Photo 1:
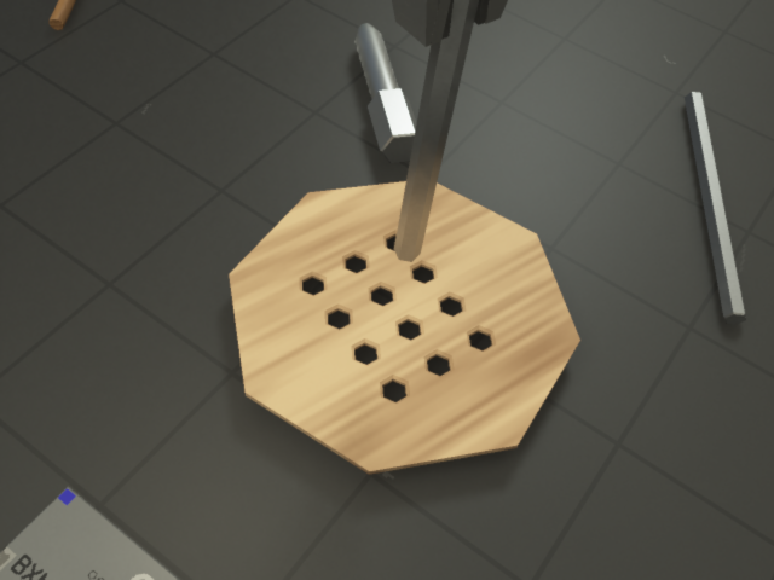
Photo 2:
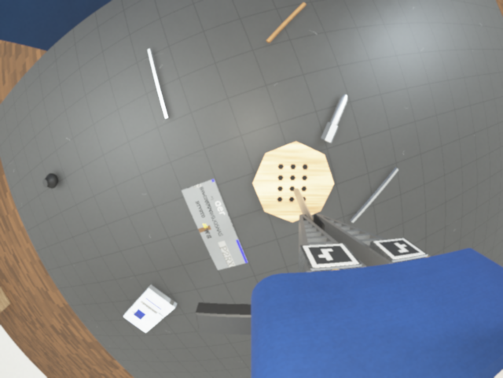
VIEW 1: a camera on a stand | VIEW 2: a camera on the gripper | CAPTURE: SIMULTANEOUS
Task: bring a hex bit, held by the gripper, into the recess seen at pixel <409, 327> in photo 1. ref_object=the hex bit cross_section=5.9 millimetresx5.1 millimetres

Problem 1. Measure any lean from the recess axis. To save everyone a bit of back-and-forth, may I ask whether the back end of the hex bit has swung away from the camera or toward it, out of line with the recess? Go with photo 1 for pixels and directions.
Toward
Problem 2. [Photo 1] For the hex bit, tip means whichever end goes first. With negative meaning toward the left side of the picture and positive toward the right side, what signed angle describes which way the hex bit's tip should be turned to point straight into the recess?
+2°
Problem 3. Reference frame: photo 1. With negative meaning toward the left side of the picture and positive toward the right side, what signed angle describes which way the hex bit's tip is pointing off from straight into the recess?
-2°
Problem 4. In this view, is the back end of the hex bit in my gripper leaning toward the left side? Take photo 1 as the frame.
No
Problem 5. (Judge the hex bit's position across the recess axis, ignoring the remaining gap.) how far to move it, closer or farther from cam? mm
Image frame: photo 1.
closer, 3.3 mm
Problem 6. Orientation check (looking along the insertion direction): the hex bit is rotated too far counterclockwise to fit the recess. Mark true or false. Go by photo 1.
True
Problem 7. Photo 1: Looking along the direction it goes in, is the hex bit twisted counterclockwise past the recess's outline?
Yes.
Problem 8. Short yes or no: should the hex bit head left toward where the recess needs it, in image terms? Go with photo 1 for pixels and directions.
No
